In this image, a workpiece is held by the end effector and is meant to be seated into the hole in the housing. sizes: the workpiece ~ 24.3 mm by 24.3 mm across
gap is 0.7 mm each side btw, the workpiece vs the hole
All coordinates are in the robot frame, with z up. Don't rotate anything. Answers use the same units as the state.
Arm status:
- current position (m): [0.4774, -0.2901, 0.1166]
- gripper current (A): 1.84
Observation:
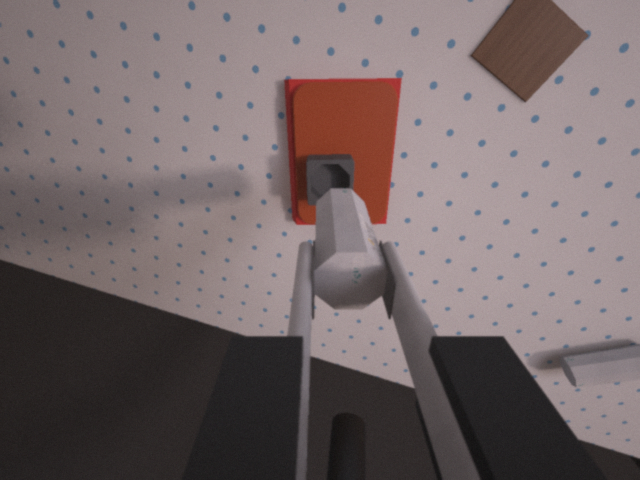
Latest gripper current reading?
1.84 A

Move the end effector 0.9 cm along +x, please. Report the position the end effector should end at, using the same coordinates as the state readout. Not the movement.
[0.4864, -0.2901, 0.1166]
